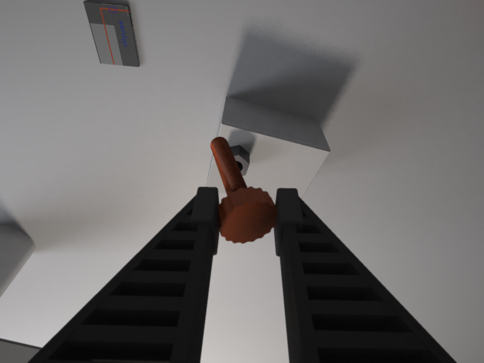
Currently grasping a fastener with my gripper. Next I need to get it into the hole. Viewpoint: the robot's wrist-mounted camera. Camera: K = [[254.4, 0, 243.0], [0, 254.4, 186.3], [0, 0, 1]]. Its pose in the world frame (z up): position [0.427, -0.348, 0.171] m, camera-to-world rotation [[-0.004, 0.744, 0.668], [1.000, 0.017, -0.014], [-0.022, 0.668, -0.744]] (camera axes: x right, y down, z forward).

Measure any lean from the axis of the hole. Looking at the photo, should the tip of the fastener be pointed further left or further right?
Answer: It should be pointed further right.
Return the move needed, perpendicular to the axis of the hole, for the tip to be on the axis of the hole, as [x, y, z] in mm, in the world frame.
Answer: [32.2, 5.4, 0.0]
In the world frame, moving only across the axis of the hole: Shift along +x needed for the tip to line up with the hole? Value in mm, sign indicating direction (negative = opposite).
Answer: +32
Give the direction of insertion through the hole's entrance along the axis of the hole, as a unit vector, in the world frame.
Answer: [0.00, 0.00, -1.00]
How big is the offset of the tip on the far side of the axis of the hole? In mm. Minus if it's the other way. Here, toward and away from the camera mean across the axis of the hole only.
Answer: -31
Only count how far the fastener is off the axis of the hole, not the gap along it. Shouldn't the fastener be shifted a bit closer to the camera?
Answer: No
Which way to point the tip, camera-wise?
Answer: Toward the camera.
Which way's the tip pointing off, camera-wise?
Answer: Away from the camera.
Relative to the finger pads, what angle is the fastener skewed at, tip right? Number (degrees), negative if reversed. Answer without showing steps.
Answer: -17
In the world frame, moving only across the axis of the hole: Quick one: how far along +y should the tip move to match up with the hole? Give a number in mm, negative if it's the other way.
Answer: +5
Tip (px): (218, 144)
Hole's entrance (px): (235, 166)
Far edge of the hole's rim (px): (234, 172)
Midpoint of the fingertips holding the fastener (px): (247, 205)
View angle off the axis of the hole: 38 degrees
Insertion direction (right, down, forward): [0.02, -0.67, 0.74]
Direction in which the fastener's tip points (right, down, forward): [-0.27, -0.64, 0.72]
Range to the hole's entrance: 15.4 cm
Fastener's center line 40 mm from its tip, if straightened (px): (207, 210)
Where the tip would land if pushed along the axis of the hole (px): (223, 117)
